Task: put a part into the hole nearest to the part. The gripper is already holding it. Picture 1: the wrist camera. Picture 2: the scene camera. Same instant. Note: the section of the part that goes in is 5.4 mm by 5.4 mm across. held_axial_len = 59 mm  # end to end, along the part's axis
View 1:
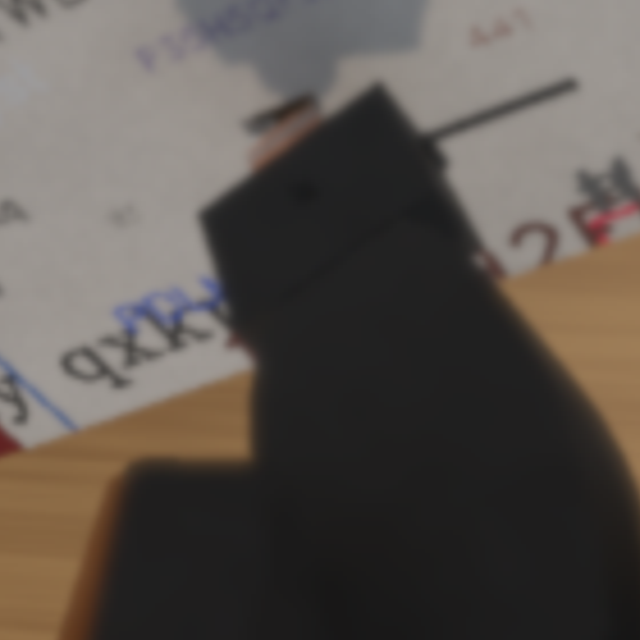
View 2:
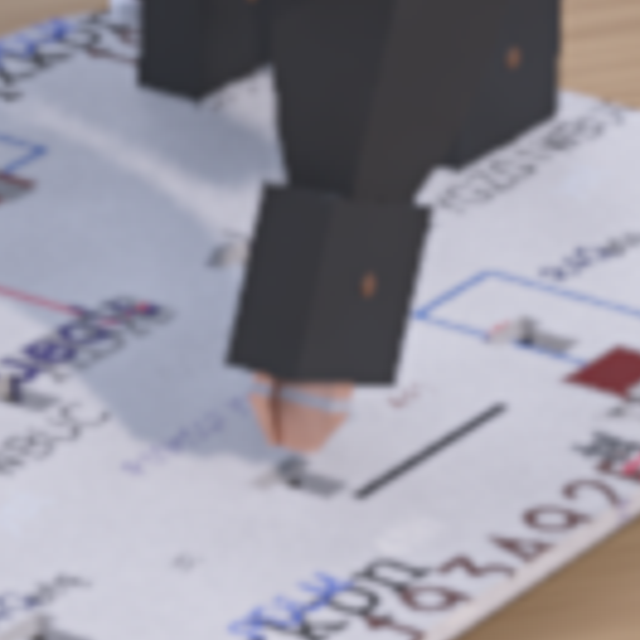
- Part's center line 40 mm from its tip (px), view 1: (490, 579)

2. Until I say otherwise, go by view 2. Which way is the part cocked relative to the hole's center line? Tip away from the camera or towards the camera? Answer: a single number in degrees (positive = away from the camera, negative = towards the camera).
-18

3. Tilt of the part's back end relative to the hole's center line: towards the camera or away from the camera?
Away
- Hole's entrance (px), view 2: (304, 480)

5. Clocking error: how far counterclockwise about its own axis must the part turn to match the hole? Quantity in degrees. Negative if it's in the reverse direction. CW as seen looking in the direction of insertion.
-2

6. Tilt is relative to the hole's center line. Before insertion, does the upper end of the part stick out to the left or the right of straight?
right

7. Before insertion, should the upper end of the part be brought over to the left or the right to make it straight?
left
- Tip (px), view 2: (294, 449)
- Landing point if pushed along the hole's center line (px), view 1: (296, 118)
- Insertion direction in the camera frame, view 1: [-0.09, -0.76, 0.65]

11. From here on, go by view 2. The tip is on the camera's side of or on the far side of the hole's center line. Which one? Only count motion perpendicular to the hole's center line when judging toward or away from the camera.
Far side

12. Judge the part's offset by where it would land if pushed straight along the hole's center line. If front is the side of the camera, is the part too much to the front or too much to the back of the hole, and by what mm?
Too much to the back, 1.4 mm.
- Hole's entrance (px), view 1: (296, 135)
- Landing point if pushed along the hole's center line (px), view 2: (294, 471)
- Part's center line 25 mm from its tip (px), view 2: (374, 76)
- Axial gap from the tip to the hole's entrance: 1.6 mm
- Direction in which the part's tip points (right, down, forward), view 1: [-0.42, -0.59, 0.69]
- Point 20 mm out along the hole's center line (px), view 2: (311, 198)
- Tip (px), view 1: (294, 134)
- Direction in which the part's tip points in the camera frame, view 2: [-0.21, 0.97, 0.13]

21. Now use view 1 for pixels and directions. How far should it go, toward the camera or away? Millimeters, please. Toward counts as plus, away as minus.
-1.5 mm

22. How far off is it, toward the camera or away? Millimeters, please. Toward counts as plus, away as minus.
+1.5 mm
